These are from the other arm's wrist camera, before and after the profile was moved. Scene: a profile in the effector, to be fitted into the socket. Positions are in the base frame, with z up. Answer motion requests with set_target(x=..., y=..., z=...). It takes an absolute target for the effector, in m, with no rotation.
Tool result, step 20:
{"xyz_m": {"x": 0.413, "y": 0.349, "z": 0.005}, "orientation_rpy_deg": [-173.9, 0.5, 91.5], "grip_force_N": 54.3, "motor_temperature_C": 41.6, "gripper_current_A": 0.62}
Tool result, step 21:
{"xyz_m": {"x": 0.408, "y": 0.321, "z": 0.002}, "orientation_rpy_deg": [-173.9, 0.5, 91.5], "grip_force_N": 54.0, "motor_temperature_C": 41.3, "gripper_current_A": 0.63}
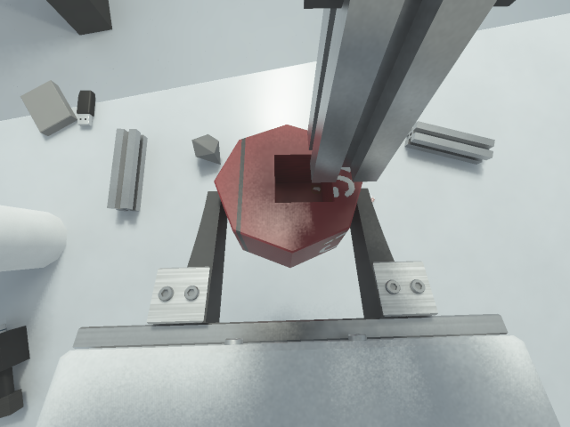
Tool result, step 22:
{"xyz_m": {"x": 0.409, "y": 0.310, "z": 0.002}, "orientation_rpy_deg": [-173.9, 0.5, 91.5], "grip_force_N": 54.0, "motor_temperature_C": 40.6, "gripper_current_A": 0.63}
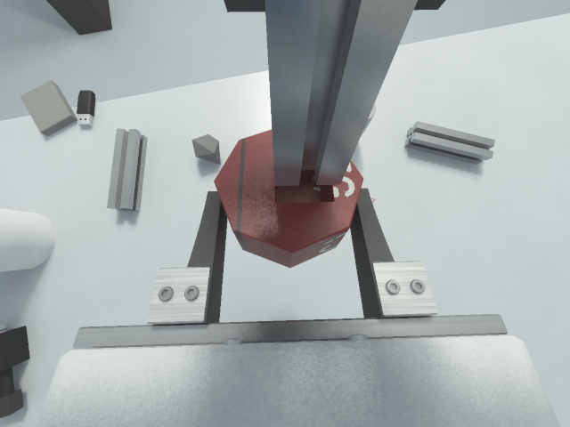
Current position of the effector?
{"x": 0.409, "y": 0.310, "z": 0.002}

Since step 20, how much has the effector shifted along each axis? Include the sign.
{"x": -0.004, "y": -0.039, "z": -0.003}

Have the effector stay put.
set_target(x=0.409, y=0.310, z=0.002)
